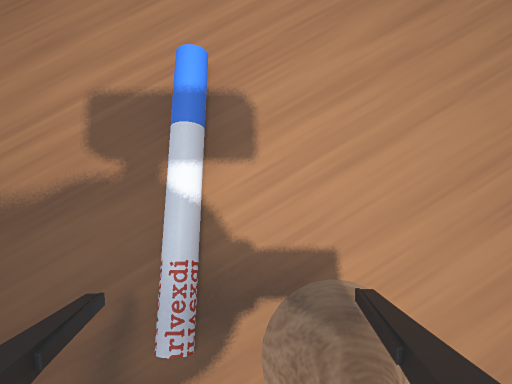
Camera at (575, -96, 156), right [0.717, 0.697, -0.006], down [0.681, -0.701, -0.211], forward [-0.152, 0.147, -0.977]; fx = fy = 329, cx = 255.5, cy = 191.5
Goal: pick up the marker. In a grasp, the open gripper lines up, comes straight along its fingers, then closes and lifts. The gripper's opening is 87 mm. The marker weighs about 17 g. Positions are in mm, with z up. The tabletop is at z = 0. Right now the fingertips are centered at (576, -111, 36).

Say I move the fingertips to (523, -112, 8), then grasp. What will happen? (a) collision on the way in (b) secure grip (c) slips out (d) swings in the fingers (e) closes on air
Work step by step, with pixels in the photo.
Open fingertips: (58, 210) and (248, 206)
Their height above the table: 8 mm
Way in: clear.
The fingers overlap it by 10 mm from their tips.
Width at the pads: 16 mm
Once gripped, the pads press on it about 10° from head-on.
Weight: about 17 g
Center of mass: (184, 188)
The pads can hold that.
Answer: b
